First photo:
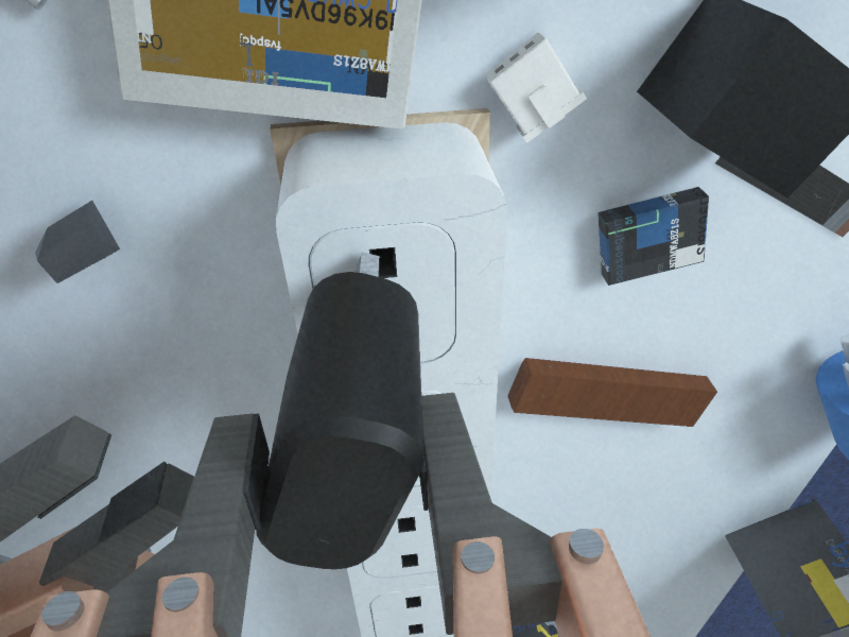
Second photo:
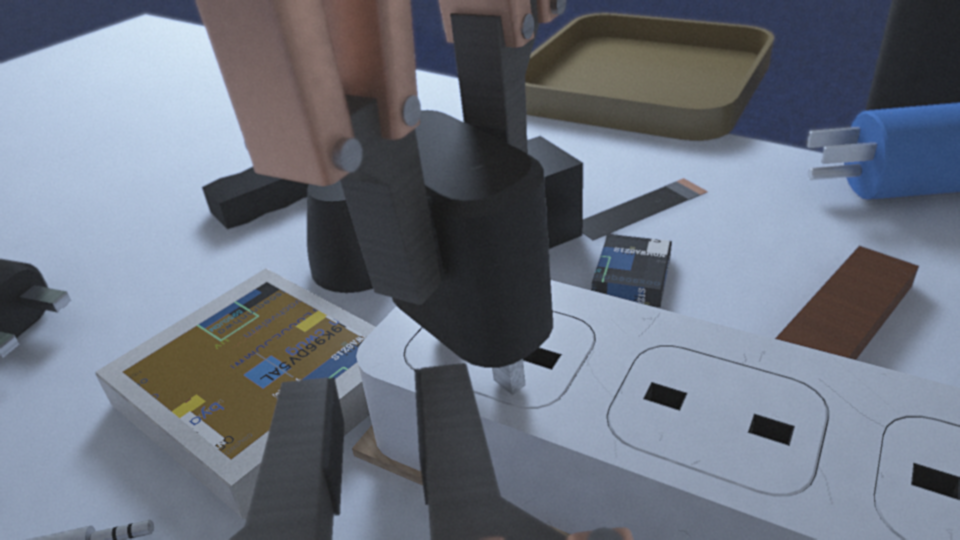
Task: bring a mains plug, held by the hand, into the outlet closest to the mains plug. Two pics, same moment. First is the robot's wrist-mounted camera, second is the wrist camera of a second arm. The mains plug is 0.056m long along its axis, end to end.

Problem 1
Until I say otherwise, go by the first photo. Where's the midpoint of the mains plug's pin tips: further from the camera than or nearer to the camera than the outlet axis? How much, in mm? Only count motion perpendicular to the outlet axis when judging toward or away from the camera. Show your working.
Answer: The first photo: tip at (354, 301), outlet at (386, 302)
The second photo: tip at (477, 359), outlet at (499, 343)
Let g be the gap along the axis, d the offset away from the first photo's camera, and s the offset to the right in the first photo
s ≈ -7.6 mm
In the first photo it looks -0.9 mm out along the axis: 0.6 g + 0.8 d + 0.03 s = -0.9
In the second photo it looks -3.1 mm out along the axis: 0.74 g - 0.36 d + 0.57 s = -3.1
Solving: g = 0.9 mm, d = -1.5 mm
Answer: Nearer, 1.5 mm
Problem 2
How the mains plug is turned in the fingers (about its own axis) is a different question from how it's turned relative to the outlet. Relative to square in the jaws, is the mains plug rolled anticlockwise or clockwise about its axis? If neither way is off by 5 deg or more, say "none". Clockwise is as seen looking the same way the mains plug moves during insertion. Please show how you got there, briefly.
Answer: Across its tip, its midline runs from (345, 299) to (362, 303)
Square in the fingers, that would run from (345, 302) to (362, 301)
So it's rolled about 21° clockwise
Answer: Clockwise
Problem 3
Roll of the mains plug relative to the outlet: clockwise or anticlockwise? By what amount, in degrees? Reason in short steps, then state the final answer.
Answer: Across its tip, its midline runs from (345, 299) to (362, 303)
Matched to the outlet, that would run from (345, 302) to (362, 301)
So it's rolled about 21° clockwise
Answer: Clockwise, 21 deg
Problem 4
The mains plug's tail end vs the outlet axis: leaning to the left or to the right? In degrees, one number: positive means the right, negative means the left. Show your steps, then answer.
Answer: Tip at (354, 301)
50 mm back along its center line: (337, 478)
If it were straight, that would be at (361, 476)
The difference has a component of 23.9 px to the left
At about 5.91 px/mm, that's 23.9 / 5.91 = 4.0 mm
Its tail end leans asin(4.0 / 50) = 5° that way, so its tip points to the right
Answer: -5
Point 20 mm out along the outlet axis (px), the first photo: (392, 358)
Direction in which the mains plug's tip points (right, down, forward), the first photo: [-0.03, -0.62, 0.78]
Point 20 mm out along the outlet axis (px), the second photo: (494, 277)
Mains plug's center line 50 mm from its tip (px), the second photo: (448, 179)
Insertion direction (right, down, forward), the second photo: [0.07, 0.80, 0.59]
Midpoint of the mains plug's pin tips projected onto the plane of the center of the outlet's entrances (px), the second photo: (478, 361)
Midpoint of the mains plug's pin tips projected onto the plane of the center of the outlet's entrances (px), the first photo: (354, 299)
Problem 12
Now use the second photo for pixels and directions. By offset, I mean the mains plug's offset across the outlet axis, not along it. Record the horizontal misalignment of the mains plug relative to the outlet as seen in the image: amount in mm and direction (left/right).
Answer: 5.4 mm left
